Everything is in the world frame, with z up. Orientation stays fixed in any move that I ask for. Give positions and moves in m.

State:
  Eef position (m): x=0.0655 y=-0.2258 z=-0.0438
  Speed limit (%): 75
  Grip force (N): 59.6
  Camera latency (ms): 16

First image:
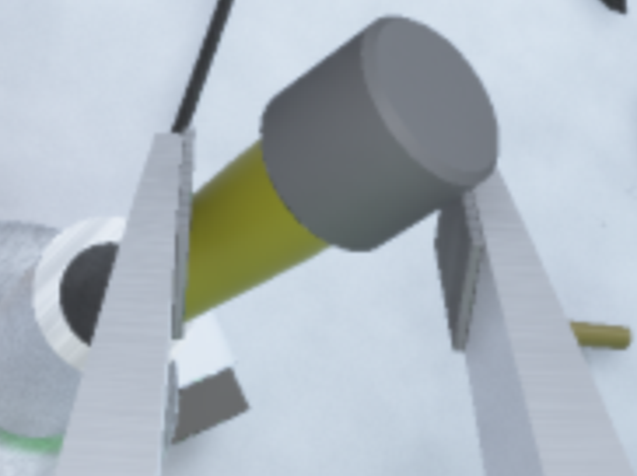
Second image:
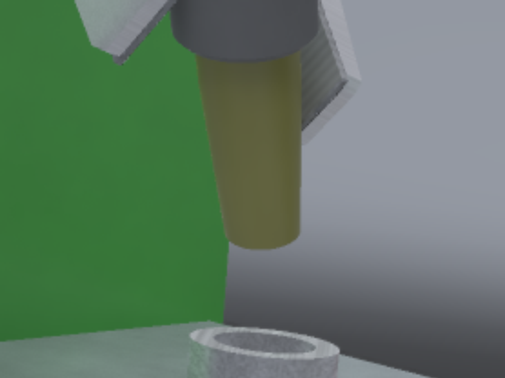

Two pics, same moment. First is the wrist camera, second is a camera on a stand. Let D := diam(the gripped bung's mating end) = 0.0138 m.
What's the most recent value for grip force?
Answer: 59.6 N
